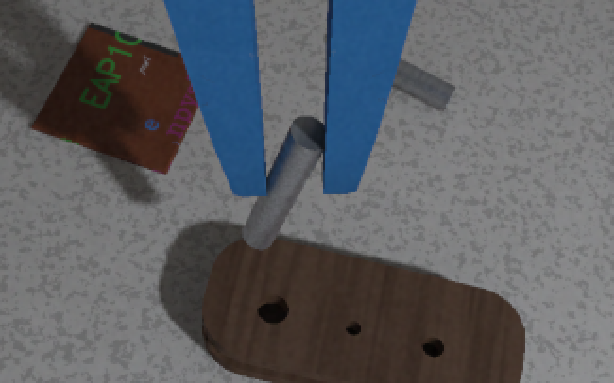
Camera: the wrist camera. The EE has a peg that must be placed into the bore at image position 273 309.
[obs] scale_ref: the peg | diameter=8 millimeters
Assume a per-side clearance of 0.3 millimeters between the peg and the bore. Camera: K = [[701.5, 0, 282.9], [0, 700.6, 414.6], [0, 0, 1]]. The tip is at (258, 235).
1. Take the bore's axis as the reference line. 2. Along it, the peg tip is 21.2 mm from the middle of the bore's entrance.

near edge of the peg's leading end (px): (256, 249)
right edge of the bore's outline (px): (288, 311)
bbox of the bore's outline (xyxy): [257, 295, 288, 323]
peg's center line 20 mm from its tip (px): (282, 187)
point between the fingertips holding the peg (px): (294, 185)
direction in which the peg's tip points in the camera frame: [-0.30, 0.29, 0.91]
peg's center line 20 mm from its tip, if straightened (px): (264, 184)
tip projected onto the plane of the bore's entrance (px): (253, 277)

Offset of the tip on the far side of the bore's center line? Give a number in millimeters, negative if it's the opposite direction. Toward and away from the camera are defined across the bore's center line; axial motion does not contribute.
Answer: 8.5

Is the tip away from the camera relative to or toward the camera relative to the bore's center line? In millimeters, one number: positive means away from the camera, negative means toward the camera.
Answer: 8.5

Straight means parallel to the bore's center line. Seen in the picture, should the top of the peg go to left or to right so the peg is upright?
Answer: left
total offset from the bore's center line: 10.8 mm
